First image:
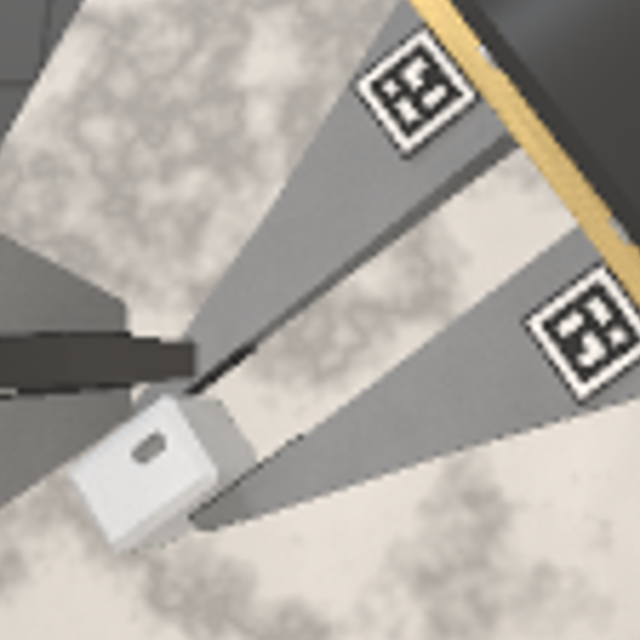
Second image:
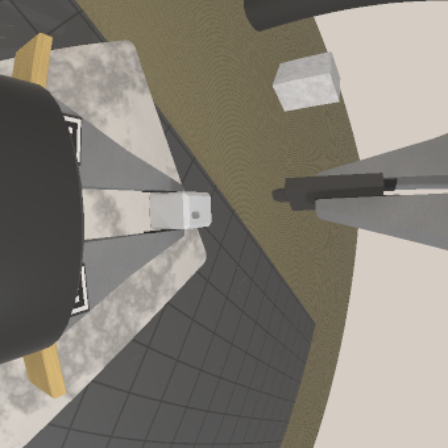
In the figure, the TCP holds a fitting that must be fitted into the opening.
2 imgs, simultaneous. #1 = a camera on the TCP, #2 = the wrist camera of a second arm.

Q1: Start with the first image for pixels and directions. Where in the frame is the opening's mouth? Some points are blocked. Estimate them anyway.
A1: (149, 448)
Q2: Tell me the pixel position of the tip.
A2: (172, 364)
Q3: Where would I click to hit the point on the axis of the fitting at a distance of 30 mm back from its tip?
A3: (45, 361)
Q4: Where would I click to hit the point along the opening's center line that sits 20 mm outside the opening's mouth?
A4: (92, 451)
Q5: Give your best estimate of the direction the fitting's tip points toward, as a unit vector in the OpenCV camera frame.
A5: [0.43, 0.02, 0.90]
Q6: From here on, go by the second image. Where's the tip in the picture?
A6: (273, 195)
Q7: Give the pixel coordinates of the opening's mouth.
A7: (195, 215)
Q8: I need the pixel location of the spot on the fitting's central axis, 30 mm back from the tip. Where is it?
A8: (365, 191)
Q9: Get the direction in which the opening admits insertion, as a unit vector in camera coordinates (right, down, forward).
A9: [-0.87, 0.03, 0.49]
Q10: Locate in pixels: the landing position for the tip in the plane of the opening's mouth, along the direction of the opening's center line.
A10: (155, 202)
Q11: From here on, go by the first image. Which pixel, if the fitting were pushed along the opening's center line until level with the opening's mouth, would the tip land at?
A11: (305, 375)
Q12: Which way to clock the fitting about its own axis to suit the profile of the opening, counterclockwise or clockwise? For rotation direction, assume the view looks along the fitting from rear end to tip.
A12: counterclockwise
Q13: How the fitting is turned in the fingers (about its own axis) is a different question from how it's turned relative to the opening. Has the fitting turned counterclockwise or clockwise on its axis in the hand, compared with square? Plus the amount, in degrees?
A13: Unclear from this view: probably between 5 deg clockwise and 29 deg counterclockwise. A closer look or another angle would help.
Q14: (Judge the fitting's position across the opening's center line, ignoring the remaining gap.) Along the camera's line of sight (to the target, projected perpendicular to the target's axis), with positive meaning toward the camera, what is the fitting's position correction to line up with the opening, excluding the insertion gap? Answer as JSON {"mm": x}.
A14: {"mm": -28.6}
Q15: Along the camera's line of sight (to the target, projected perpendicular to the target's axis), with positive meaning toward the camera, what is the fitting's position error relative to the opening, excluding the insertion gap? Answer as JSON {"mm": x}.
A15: {"mm": 28.6}
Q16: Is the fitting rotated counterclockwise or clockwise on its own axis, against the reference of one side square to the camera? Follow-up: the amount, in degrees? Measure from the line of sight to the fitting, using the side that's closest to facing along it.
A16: Hard to tell from this view: somewhere between 28 deg clockwise and 13 deg counterclockwise. I'd look again from closer, or from another side.
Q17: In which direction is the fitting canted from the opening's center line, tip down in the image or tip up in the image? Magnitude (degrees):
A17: up, 1 deg
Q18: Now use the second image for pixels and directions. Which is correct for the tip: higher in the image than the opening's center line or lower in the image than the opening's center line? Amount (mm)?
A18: higher, 6.3 mm
